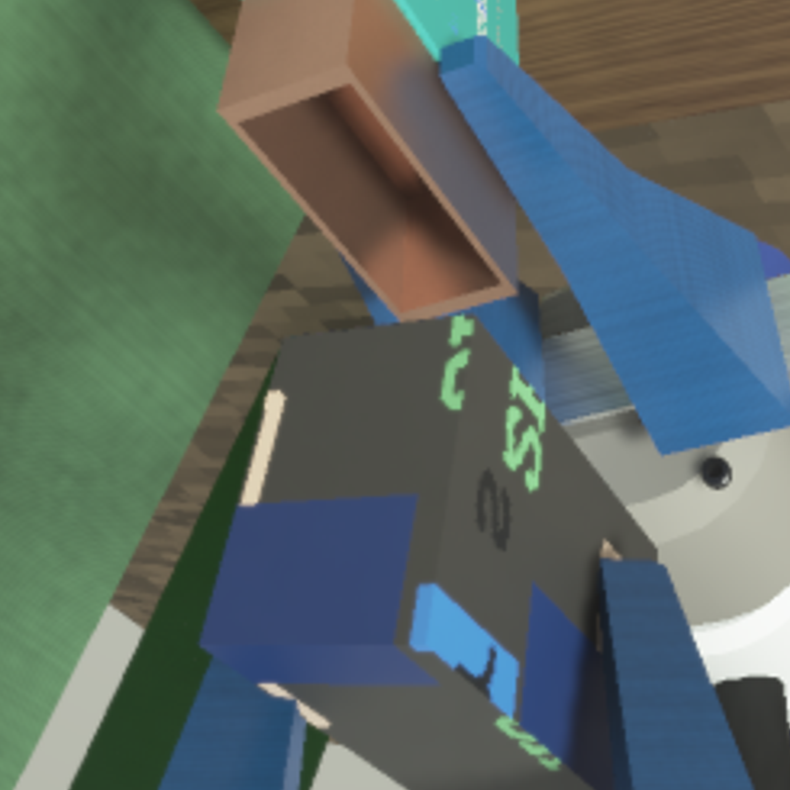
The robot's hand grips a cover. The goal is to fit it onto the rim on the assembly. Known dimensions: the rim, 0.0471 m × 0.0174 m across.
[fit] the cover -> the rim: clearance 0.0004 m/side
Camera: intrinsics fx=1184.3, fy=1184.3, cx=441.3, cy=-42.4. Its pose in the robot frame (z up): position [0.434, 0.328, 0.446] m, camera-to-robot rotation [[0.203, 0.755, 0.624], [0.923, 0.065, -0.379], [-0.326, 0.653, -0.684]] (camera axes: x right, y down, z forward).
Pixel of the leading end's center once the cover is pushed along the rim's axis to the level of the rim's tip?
[483, 228]
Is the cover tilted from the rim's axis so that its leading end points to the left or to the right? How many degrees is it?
Right, 7°
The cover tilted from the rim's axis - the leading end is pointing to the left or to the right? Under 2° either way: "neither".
Right
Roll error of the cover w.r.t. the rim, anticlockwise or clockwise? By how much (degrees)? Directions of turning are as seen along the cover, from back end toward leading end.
Clockwise, 1°
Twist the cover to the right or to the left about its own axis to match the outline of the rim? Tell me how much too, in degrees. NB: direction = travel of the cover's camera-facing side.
Left, 1°
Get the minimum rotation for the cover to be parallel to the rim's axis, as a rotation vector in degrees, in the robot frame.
[-8, -2, 1]
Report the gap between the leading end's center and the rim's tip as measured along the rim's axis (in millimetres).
29.6 mm
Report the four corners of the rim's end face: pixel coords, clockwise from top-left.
[216, 110], [346, 64], [518, 293], [403, 325]
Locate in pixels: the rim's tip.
[378, 208]
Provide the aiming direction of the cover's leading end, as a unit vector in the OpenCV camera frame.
[0.15, -0.67, 0.73]
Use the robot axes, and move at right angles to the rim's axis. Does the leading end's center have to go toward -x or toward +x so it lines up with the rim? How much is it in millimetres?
-x, 6.3 mm
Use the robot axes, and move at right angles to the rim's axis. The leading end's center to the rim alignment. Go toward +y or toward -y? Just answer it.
-y
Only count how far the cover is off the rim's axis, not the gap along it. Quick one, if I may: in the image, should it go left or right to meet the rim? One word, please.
left
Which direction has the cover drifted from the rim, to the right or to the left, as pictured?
It has drifted to the right.
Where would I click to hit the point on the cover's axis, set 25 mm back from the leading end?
[452, 711]
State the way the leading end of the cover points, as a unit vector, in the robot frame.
[-0.02, -0.18, -0.98]
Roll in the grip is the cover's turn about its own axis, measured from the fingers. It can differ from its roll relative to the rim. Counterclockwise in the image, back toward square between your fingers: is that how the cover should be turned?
No
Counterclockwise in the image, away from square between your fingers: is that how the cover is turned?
Yes
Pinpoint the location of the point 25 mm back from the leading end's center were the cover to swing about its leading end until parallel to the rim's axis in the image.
[487, 708]
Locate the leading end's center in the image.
[485, 449]
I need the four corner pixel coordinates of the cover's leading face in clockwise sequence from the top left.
[283, 335], [474, 310], [657, 546], [493, 552]
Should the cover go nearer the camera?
Yes
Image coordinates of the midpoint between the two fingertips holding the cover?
[459, 572]
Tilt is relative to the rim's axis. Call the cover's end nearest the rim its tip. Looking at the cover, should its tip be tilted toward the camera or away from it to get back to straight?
away
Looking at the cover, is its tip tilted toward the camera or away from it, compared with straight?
toward
